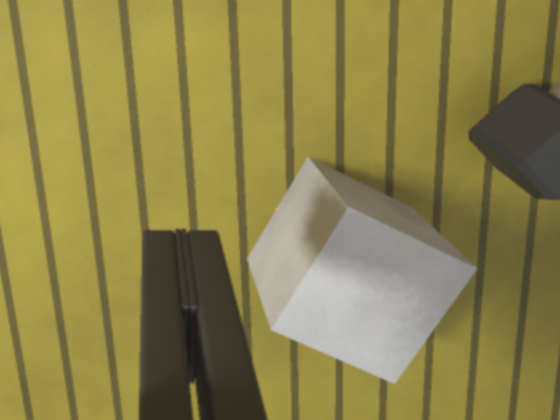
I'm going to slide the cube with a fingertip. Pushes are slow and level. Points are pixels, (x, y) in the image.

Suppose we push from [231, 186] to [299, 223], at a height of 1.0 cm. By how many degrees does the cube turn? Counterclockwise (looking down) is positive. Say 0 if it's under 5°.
0

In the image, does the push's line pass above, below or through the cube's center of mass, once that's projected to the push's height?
Through it

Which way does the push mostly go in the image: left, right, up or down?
right
